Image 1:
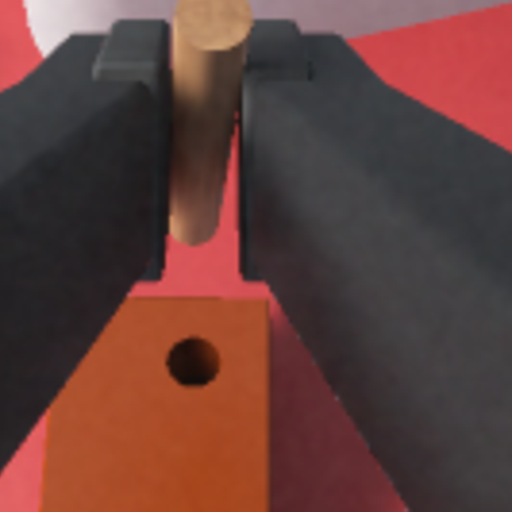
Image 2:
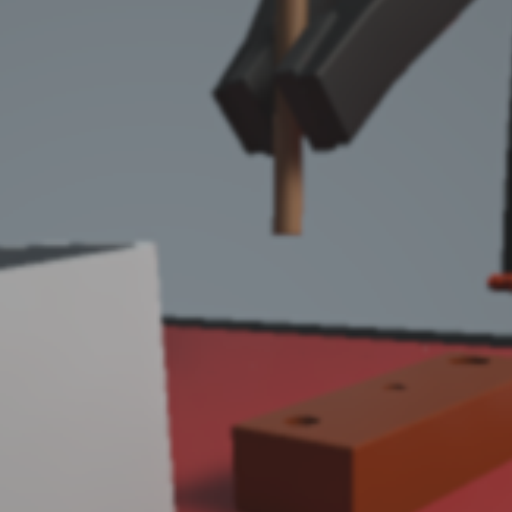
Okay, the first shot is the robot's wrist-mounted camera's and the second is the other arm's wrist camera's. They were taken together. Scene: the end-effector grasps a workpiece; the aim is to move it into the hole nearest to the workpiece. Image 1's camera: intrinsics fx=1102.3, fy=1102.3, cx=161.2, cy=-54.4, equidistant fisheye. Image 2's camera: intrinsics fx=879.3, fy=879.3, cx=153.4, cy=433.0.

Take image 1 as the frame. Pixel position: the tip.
[193, 221]
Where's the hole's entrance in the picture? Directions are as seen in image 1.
[193, 362]
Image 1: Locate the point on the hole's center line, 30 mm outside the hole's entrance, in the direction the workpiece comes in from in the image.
[191, 284]
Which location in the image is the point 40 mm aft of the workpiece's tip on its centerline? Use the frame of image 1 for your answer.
[208, 71]
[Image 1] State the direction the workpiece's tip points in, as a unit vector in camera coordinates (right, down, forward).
[-0.01, 0.55, 0.83]
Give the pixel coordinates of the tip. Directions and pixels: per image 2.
[287, 234]
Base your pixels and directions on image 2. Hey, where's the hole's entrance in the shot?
[301, 420]
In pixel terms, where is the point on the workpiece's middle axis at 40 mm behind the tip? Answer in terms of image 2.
[290, 39]
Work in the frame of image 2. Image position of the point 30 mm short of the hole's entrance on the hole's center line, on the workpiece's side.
[298, 290]
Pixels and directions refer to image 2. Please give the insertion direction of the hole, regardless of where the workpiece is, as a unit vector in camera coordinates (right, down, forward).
[0.07, 0.96, 0.27]
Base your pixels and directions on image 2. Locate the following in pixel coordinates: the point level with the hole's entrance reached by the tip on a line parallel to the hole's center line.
[292, 423]
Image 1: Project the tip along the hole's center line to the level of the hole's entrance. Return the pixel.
[195, 343]
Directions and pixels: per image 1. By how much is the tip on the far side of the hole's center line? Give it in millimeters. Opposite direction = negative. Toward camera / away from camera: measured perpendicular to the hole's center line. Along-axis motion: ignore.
+3.1
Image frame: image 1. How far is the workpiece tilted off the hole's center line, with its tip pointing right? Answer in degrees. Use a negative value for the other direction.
-2
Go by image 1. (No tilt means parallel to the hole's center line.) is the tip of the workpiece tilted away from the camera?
yes
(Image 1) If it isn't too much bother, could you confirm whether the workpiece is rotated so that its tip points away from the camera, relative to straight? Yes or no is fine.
Yes
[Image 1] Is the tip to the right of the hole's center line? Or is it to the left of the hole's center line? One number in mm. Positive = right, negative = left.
+0.4
